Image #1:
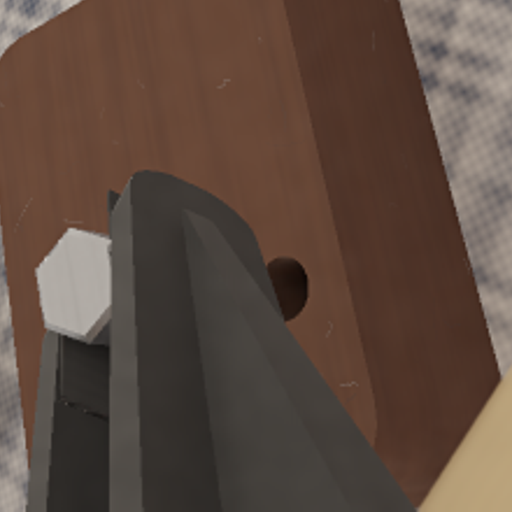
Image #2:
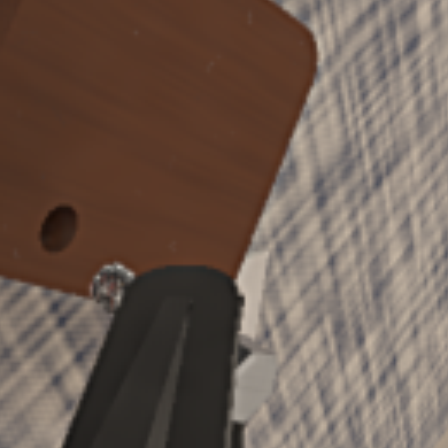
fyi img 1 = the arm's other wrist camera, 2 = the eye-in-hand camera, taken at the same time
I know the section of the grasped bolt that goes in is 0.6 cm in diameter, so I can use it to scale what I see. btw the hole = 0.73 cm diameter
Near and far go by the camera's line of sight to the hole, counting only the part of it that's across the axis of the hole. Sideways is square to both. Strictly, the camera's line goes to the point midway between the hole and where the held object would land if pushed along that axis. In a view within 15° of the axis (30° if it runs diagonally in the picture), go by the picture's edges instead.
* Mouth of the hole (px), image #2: [59, 229]
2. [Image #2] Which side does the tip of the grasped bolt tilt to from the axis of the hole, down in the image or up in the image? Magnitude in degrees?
8.9° up
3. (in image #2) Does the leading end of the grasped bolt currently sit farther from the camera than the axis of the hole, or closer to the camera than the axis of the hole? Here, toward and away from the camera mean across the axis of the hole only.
Closer
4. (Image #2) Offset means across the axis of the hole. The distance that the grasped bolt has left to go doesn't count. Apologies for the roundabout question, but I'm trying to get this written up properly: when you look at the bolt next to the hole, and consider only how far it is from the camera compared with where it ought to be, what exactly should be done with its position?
Move it farther from the camera
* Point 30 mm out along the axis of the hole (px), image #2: [223, 307]
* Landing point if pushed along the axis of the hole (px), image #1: [311, 313]
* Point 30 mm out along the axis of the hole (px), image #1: [97, 263]
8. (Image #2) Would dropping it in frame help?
No
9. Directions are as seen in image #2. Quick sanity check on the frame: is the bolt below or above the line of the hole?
Below
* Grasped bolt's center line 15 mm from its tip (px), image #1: [146, 293]
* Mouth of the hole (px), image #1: [283, 288]
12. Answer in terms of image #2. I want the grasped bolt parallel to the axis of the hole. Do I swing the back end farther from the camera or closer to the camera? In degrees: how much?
1.8° farther
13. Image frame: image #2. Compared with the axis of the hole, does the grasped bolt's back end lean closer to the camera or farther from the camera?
Closer
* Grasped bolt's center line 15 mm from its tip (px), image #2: [183, 341]
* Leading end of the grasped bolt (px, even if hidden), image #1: [227, 303]
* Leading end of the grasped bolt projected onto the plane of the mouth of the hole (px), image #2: [33, 244]
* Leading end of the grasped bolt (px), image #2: [107, 282]
